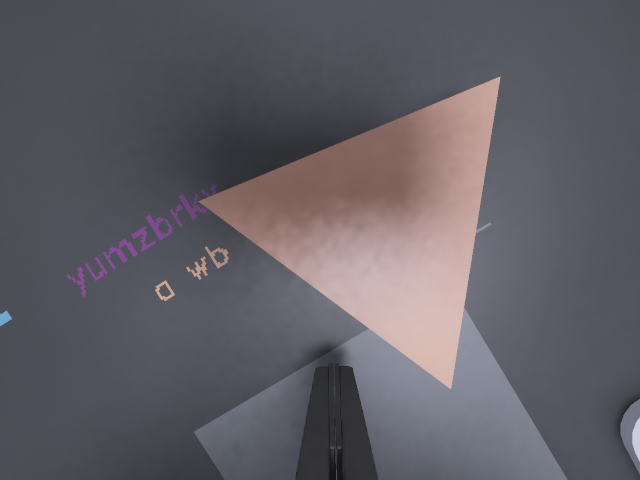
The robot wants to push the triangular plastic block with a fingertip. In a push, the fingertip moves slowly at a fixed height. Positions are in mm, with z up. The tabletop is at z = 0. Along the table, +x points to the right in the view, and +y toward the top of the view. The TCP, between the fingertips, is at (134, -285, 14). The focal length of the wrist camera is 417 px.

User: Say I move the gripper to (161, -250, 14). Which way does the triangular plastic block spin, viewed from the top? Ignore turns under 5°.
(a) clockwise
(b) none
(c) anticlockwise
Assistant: c
